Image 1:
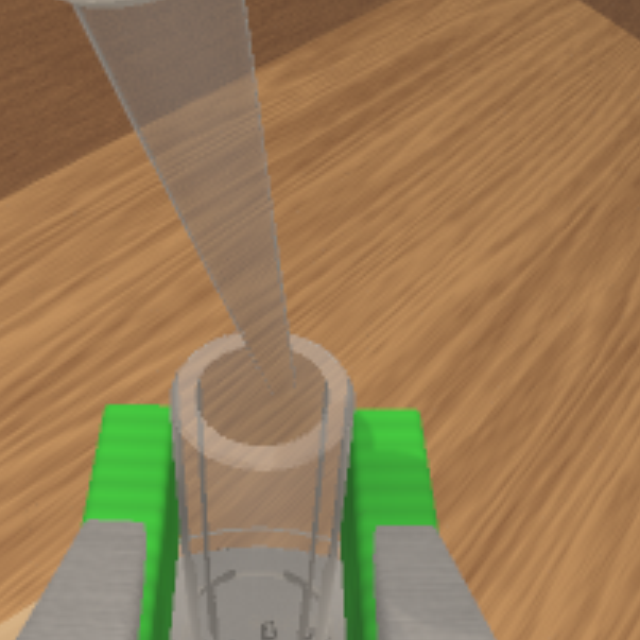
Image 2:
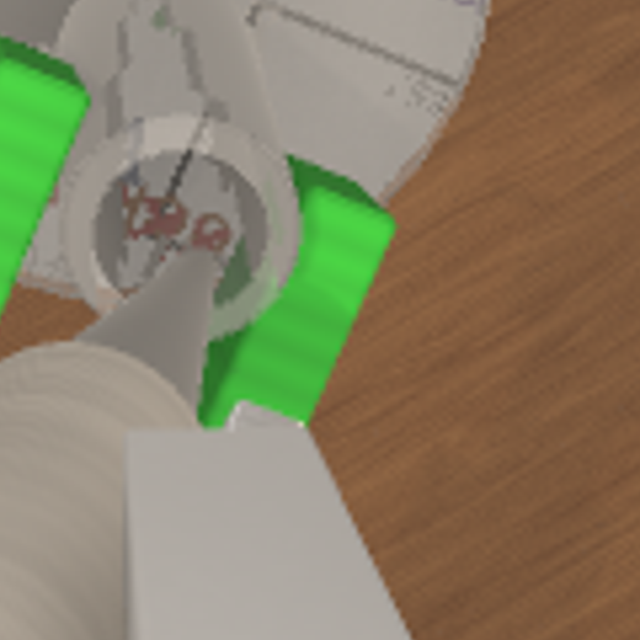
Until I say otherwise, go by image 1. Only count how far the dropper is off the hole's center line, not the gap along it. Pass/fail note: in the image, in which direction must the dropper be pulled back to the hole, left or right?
Left
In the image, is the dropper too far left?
No
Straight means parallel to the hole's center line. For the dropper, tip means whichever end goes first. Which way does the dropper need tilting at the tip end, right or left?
Left
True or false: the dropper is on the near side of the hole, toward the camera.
True
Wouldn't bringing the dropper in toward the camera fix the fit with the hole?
No
